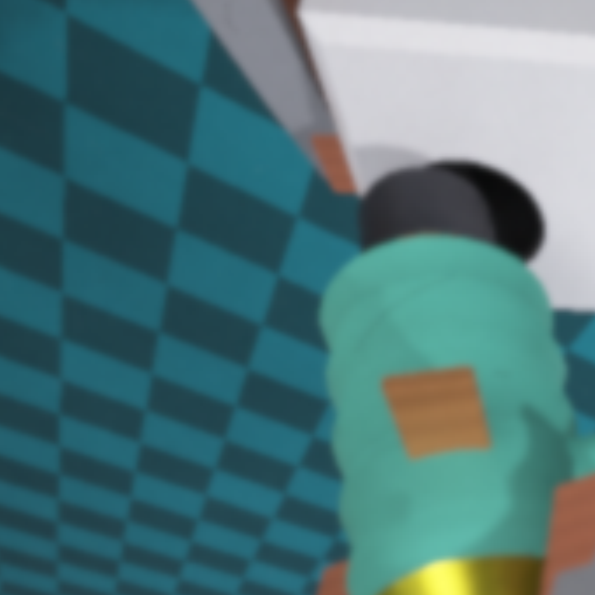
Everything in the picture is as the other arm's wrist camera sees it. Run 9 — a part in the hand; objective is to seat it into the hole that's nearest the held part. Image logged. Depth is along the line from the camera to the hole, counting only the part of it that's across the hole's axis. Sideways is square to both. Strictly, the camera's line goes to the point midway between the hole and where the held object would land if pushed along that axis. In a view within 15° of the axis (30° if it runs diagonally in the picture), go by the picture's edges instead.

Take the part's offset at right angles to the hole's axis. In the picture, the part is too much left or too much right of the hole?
Too much left
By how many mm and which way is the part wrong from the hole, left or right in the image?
5 mm left
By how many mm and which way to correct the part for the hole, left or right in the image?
5 mm right
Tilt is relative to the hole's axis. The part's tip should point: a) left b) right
b
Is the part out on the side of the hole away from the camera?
No
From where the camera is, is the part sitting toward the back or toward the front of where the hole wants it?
front
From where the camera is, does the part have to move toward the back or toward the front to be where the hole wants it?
back
